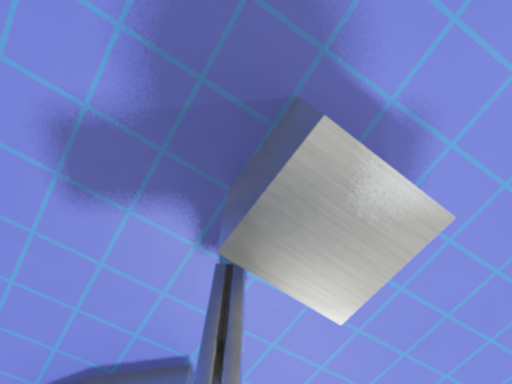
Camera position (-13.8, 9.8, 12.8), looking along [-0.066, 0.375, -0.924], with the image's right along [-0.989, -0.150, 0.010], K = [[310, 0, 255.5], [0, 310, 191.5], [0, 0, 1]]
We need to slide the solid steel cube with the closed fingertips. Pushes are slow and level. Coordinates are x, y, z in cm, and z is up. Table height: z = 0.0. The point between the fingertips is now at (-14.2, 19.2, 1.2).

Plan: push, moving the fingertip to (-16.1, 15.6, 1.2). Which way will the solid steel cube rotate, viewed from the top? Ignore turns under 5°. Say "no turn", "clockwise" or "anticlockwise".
no turn

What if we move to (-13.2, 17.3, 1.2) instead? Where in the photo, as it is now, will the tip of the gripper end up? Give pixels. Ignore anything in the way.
(213, 246)

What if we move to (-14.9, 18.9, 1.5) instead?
(246, 283)
